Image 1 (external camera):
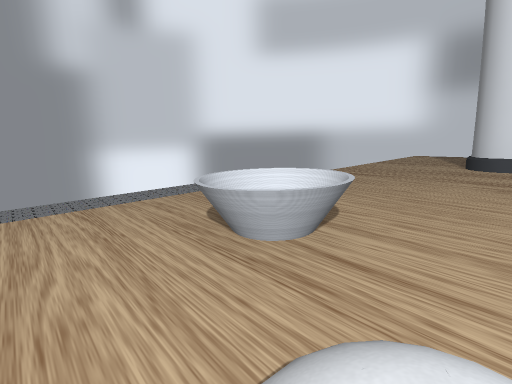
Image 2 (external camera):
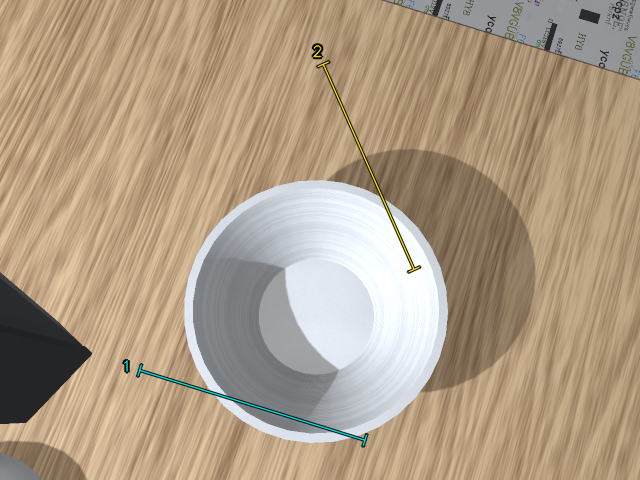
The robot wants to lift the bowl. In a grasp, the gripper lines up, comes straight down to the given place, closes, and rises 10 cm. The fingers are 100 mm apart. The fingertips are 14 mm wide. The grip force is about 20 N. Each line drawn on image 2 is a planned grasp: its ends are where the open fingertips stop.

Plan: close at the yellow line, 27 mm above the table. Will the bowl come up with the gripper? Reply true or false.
false
